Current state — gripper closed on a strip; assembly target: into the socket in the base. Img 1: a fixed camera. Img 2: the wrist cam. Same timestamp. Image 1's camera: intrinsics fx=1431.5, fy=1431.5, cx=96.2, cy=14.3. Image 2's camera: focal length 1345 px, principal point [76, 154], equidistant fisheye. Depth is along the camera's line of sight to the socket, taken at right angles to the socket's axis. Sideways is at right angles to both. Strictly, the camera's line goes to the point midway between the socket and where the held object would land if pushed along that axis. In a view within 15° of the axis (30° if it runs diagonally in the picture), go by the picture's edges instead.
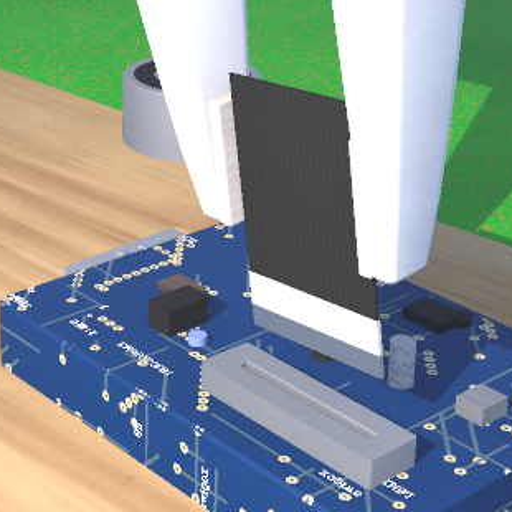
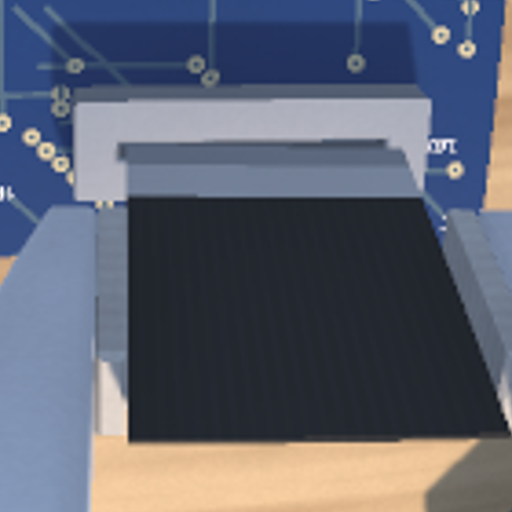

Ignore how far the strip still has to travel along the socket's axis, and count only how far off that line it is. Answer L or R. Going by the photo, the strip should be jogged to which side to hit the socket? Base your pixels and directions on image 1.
L
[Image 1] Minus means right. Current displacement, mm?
-2 mm
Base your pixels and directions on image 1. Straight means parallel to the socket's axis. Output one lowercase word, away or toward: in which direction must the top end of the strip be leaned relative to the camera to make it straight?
away
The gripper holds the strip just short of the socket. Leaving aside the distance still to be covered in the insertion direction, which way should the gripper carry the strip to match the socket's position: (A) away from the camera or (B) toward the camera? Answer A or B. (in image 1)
B
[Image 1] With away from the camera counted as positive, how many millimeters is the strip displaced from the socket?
2 mm
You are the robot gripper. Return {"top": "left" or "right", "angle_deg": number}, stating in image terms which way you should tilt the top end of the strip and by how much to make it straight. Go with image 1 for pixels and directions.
{"top": "right", "angle_deg": 7}
